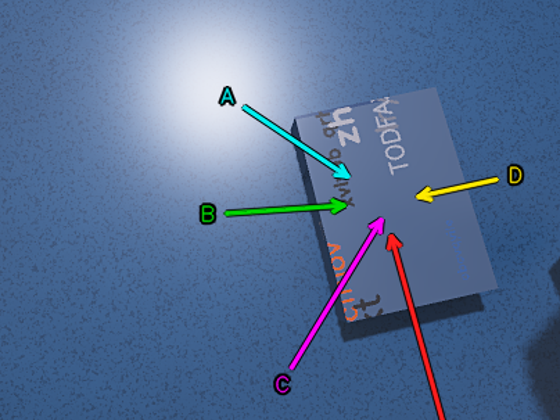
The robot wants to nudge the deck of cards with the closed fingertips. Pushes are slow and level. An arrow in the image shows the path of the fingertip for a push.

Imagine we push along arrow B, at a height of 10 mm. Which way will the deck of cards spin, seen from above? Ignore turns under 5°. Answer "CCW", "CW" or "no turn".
no turn
